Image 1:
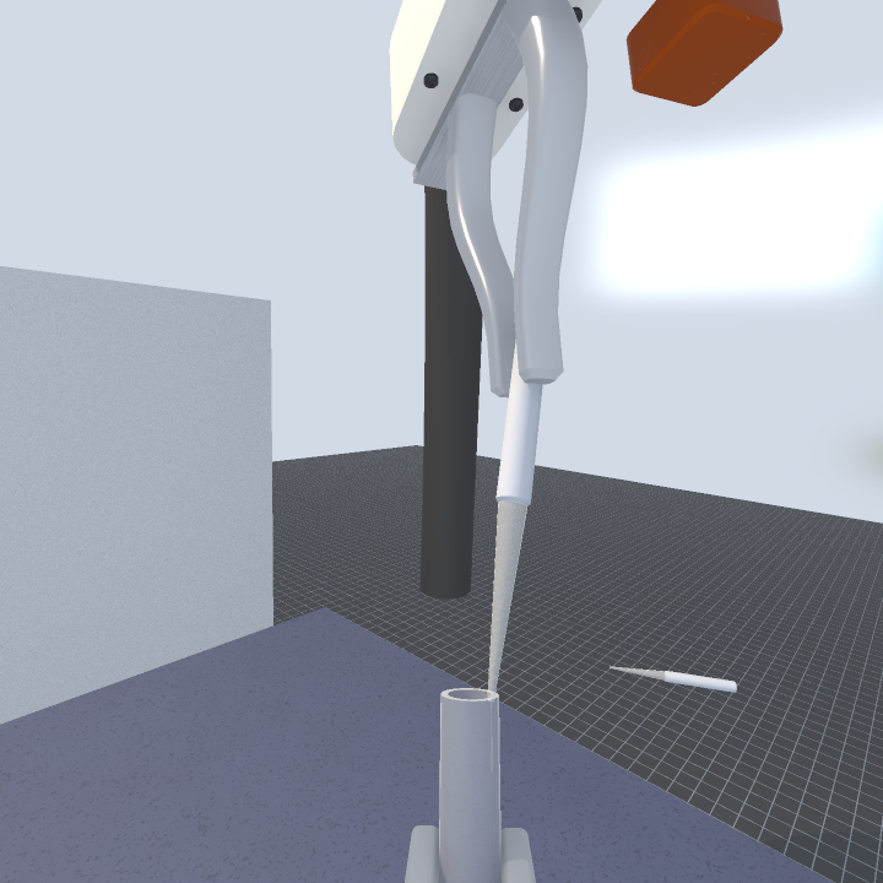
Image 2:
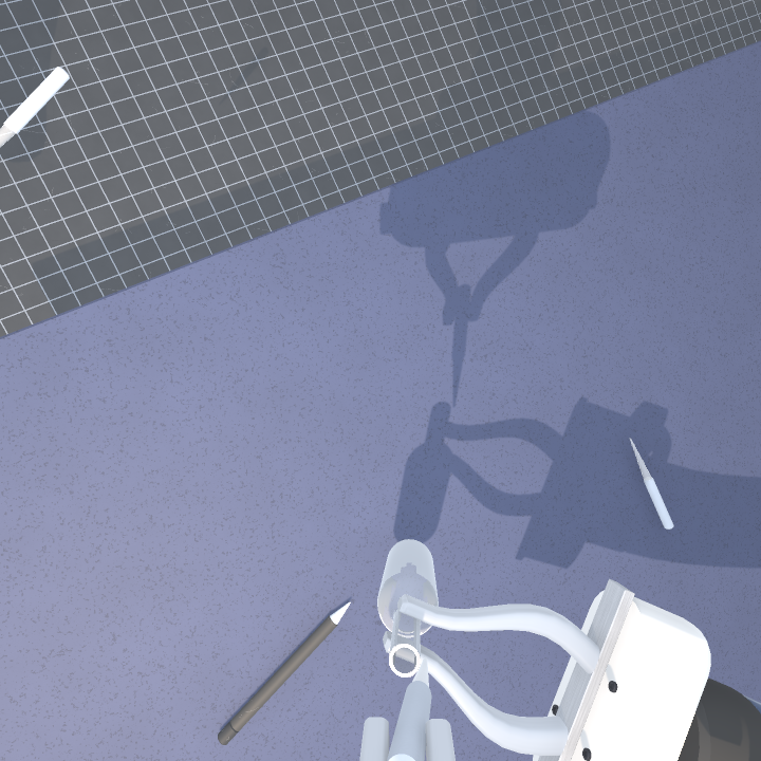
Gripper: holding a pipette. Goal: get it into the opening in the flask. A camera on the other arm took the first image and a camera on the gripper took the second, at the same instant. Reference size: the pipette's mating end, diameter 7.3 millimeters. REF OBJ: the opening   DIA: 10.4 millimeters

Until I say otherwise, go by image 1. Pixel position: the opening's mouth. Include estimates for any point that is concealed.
[469, 694]
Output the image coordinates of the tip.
[490, 701]
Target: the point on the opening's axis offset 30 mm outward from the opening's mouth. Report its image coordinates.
[469, 562]
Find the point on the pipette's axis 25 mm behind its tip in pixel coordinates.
[503, 585]
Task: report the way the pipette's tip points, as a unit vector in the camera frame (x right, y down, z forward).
[-0.16, 0.92, -0.36]
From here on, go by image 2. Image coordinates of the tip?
[425, 659]
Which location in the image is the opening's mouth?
[404, 660]
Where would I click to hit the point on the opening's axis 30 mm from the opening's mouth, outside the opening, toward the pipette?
[402, 699]
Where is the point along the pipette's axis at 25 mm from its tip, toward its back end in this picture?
[422, 676]
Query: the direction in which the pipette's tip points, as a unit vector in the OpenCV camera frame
[0.15, 0.30, 0.94]
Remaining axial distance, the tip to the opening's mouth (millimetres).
0 mm
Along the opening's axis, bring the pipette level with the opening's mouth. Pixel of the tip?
[425, 658]
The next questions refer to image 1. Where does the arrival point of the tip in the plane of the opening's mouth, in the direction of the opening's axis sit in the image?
[490, 702]
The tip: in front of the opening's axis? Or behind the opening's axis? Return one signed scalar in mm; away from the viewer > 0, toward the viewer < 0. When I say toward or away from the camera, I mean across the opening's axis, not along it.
-8
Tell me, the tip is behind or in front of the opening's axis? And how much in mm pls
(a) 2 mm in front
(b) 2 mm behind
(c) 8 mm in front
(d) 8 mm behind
c
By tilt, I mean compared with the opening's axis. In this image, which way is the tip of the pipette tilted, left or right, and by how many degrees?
Left, 8 degrees
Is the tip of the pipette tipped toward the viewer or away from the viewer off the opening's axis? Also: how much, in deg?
Toward, 8°
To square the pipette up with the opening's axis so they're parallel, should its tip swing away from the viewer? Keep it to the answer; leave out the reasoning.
Yes
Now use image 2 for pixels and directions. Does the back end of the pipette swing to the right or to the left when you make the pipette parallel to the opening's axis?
Right
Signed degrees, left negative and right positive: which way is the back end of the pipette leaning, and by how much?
-4°
